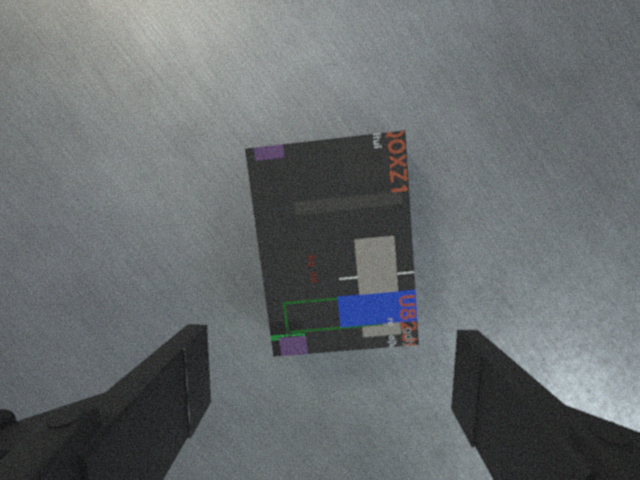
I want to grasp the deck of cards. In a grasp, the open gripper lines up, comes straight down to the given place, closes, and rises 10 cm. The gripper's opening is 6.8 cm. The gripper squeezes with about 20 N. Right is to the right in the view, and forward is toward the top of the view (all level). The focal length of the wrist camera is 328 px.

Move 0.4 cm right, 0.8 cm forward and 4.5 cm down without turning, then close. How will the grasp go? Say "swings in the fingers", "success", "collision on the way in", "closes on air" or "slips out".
success

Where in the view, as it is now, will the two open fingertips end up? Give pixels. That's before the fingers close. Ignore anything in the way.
(259, 287) and (425, 290)
